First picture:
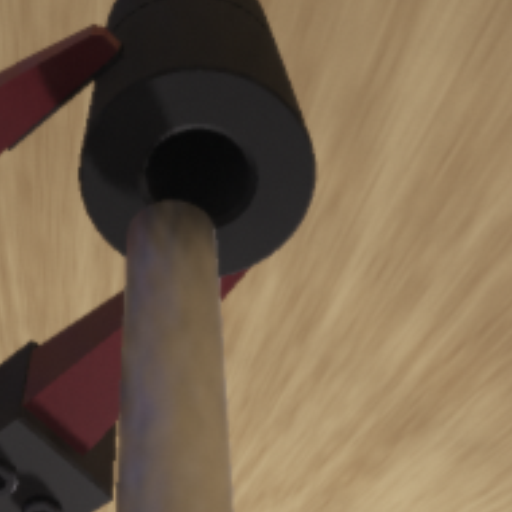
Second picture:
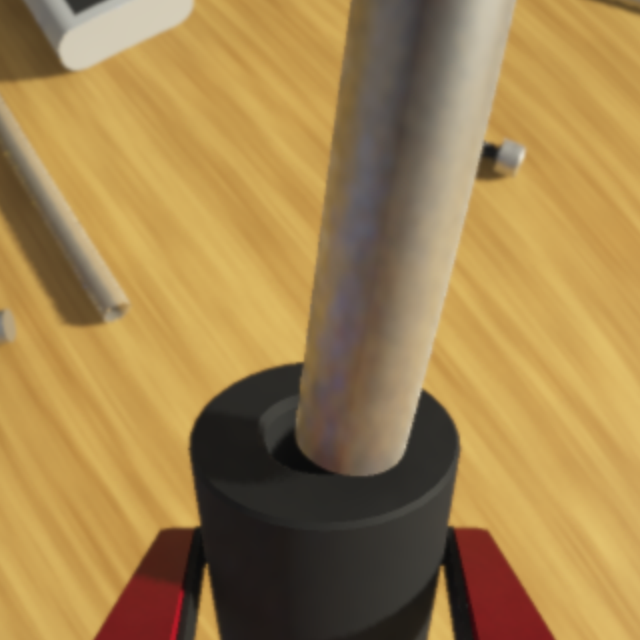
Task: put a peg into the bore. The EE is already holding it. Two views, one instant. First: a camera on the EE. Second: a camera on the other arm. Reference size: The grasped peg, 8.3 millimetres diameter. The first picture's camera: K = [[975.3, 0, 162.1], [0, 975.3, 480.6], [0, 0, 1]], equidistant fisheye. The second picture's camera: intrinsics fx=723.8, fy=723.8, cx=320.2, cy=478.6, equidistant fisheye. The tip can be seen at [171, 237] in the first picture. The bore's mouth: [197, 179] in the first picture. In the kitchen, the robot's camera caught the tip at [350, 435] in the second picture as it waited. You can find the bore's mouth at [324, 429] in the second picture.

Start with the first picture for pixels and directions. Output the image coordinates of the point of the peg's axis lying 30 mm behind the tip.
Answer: [174, 487]

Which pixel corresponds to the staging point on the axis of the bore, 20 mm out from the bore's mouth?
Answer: [205, 286]

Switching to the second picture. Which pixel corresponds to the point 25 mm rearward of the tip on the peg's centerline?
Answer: [413, 104]

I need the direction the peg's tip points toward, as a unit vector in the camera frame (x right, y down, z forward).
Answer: [-0.11, 0.68, 0.72]

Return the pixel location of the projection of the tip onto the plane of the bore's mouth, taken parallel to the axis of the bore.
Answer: [349, 467]

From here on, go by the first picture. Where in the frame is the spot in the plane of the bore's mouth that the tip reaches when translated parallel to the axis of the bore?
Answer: [171, 221]

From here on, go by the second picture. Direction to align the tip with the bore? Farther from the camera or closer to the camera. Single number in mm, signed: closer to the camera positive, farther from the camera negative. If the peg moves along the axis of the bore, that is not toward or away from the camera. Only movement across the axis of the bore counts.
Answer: -5

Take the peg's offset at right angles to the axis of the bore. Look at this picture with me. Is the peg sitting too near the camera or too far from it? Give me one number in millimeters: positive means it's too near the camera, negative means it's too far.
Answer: +5 mm

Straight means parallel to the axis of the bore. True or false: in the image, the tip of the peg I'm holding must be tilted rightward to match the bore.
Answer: True

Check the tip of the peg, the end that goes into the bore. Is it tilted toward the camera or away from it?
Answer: Away from it

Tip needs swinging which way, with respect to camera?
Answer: Toward the camera.
